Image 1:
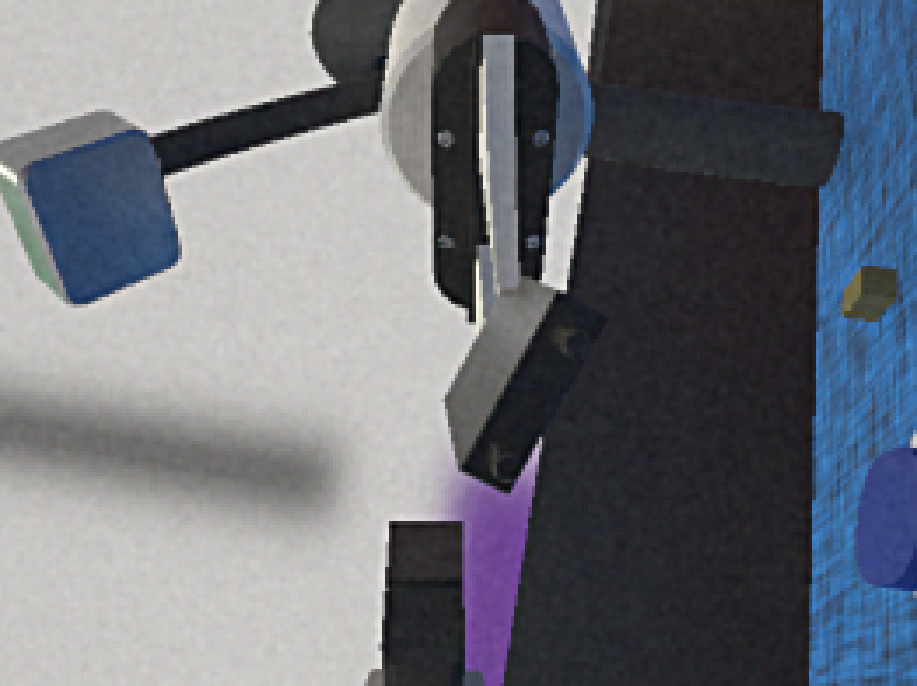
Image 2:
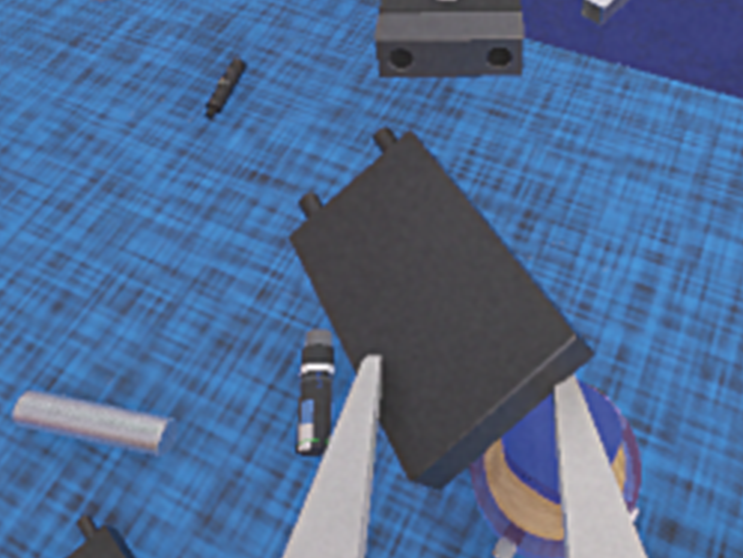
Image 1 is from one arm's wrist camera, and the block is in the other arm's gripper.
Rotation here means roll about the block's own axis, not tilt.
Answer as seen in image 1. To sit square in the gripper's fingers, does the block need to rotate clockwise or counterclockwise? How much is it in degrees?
Counterclockwise, 29°
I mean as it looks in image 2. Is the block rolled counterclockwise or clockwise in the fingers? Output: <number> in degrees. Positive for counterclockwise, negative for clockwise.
+29
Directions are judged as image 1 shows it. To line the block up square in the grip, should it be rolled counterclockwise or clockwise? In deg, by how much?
Counterclockwise, 29°
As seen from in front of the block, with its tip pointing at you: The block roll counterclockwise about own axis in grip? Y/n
No
